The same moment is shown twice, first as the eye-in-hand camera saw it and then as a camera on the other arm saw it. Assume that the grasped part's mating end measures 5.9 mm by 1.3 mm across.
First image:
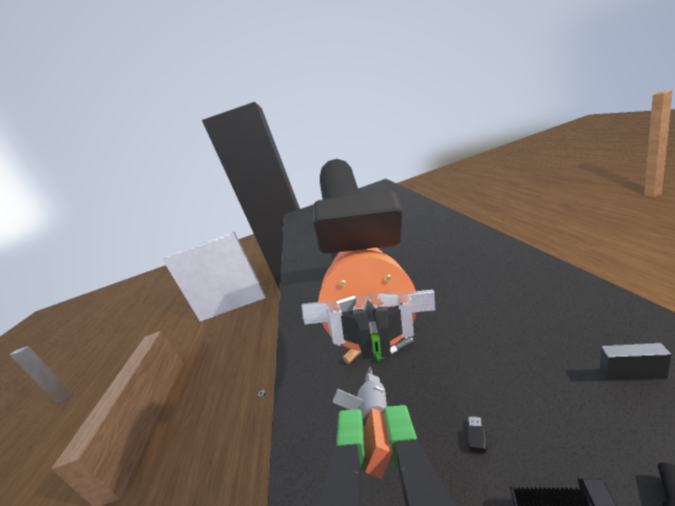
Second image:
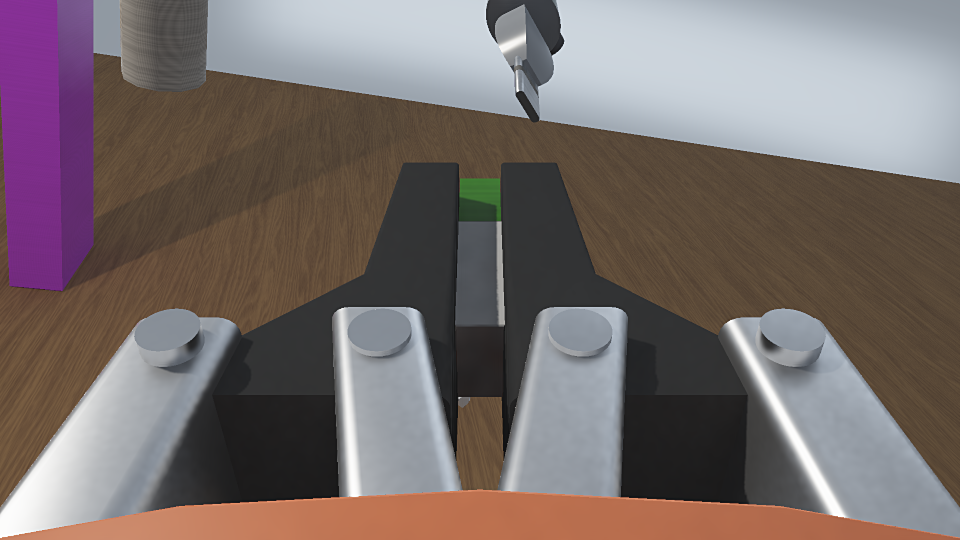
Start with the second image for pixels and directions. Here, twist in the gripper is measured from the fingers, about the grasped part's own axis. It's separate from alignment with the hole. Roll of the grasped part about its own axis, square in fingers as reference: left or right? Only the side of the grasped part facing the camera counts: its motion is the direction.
Left
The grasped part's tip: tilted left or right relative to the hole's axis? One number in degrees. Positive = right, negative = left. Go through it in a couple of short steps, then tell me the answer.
Tip at (527, 106)
20 mm back along its center line: (523, 29)
If it were straight, that would be at (521, 46)
The difference has a component of 2.5 px right
At about 6.6 px/mm, that's 2.5 / 6.6 = 0.4 mm
Its tail end leans asin(0.4 / 20) = 1° that way, so its tip points left
Answer: -1
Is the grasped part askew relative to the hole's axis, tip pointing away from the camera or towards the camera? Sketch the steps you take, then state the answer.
Tip at (527, 106)
20 mm back along its center line: (523, 29)
If it were straight, that would be at (521, 46)
The difference has a component of 17.7 px towards the camera
At about 6.31 px/mm, that's 17.7 / 6.31 = 2.8 mm
Its tail end leans asin(2.8 / 20) = 8° that way, so its tip points away from the camera
Answer: Away
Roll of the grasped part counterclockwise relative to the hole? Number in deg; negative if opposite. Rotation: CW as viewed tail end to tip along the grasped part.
-29
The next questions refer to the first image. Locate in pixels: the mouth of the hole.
(376, 346)
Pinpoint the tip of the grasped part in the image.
(368, 372)
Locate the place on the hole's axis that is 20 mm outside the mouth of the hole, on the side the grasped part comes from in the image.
(380, 366)
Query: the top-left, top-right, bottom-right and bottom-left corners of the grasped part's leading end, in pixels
(369, 366), (371, 367), (367, 379), (364, 378)
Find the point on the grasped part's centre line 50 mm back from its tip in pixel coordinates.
(376, 442)
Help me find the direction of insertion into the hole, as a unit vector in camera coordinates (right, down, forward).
[0.02, -0.17, 0.98]
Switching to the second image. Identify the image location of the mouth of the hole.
(479, 210)
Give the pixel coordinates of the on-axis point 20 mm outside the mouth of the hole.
(479, 124)
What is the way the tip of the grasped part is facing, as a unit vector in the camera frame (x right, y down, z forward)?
[-0.01, 0.72, -0.69]
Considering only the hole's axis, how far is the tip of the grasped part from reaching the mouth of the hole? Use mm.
24.7 mm
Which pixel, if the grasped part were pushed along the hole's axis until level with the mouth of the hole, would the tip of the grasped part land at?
(537, 209)
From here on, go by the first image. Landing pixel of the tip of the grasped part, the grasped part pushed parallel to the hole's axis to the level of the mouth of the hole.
(364, 347)
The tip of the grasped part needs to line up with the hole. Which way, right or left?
Right
